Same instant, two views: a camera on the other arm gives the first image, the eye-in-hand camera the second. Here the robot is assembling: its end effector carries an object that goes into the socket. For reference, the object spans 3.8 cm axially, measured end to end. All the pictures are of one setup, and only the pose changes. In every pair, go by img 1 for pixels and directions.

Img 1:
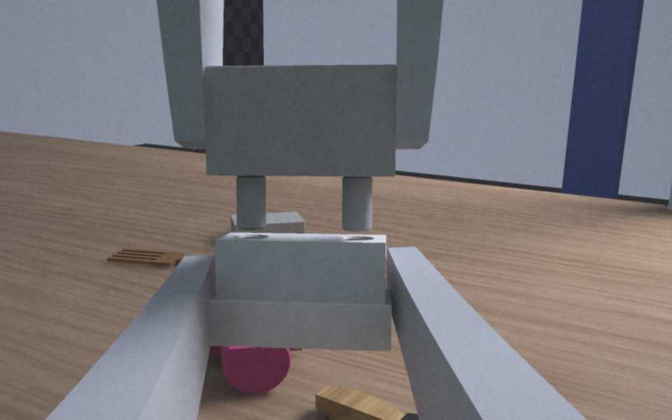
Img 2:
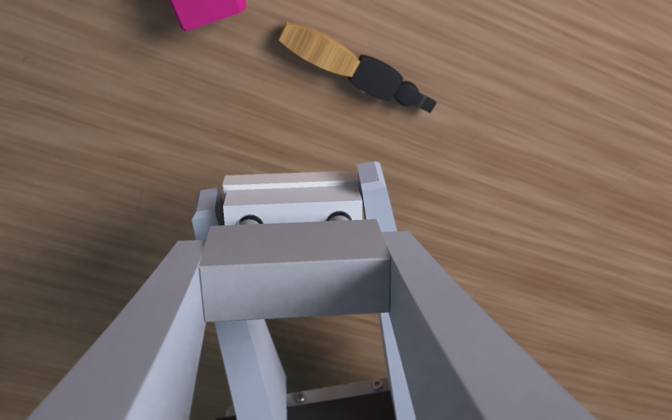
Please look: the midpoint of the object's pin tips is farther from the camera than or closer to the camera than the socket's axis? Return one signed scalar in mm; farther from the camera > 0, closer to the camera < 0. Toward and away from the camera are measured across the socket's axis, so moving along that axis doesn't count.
0
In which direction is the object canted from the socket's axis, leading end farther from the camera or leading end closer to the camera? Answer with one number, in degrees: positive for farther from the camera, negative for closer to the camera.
0
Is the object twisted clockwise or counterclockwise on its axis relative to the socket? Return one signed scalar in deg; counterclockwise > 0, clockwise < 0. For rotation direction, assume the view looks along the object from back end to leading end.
0
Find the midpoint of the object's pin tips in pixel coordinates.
x=303, y=229
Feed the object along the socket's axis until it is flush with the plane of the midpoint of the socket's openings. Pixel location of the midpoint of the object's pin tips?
x=303, y=237
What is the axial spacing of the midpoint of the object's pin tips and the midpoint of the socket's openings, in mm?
2

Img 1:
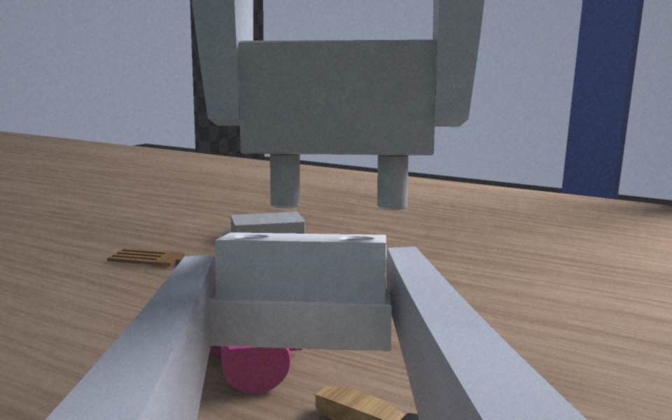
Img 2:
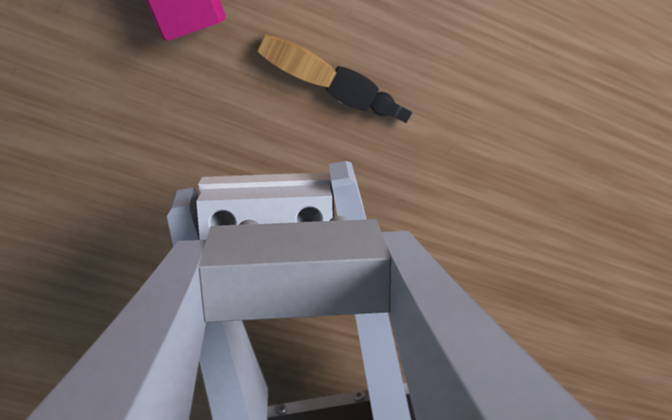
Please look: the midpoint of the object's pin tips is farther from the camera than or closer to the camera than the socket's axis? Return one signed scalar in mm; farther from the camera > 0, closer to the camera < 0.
-1
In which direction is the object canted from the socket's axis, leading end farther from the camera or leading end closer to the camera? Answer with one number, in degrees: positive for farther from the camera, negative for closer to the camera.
4
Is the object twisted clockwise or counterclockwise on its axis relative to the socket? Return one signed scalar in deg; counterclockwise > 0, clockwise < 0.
0
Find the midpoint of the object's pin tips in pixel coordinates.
x=338, y=207
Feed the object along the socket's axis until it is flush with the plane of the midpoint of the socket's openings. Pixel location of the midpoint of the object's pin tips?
x=338, y=238
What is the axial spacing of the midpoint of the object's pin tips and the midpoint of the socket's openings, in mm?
7

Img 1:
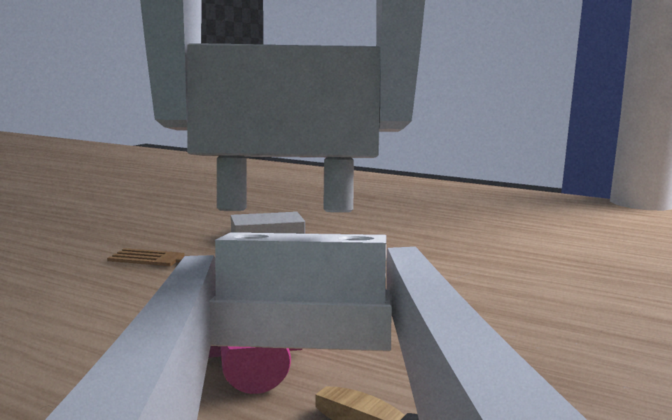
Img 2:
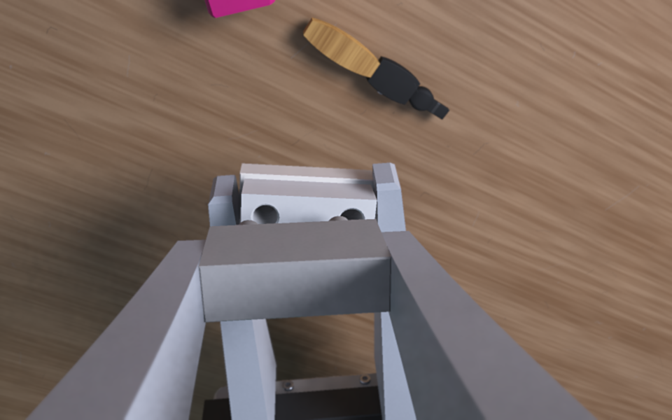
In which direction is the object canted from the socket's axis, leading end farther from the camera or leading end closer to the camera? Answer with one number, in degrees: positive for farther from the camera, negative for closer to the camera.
-1
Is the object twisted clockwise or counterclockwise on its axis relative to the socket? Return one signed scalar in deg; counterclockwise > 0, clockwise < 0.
5
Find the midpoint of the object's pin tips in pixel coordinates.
x=284, y=211
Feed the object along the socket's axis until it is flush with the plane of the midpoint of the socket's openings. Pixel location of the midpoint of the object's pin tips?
x=285, y=237
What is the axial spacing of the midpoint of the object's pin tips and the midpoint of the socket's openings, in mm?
6

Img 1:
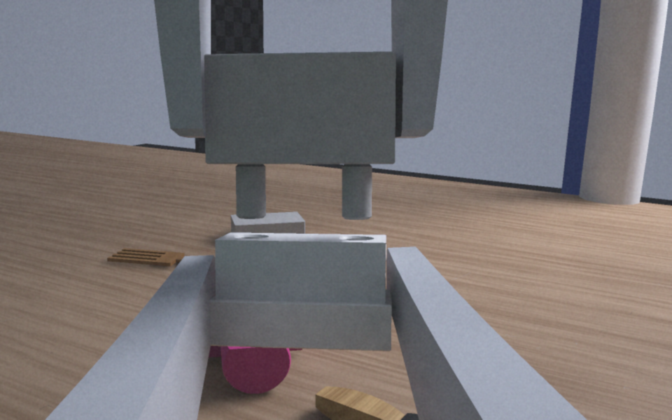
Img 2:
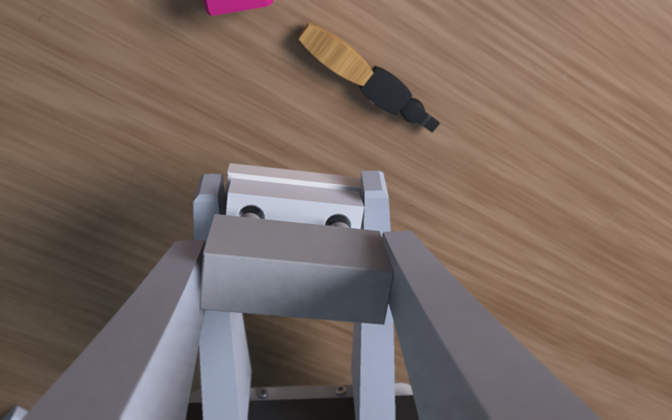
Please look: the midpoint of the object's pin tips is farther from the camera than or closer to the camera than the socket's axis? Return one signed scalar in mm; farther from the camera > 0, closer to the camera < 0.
0
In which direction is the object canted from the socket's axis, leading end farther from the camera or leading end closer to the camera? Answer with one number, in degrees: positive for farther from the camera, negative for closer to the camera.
0
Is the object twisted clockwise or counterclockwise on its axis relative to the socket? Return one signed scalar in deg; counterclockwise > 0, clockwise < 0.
0
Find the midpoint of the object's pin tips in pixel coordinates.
x=303, y=218
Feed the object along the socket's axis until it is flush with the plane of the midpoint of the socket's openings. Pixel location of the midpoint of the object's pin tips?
x=303, y=237
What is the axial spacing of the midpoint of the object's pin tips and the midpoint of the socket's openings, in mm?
5
